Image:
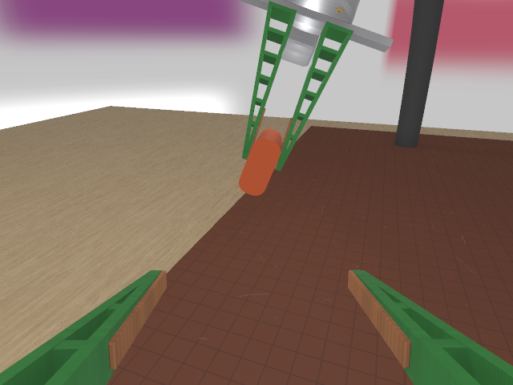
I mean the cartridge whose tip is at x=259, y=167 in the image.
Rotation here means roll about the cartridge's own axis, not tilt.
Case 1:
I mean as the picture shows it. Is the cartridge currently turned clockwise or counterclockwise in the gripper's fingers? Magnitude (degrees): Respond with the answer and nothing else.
3.4° clockwise

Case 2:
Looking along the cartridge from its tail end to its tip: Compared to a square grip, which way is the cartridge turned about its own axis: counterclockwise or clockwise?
counterclockwise
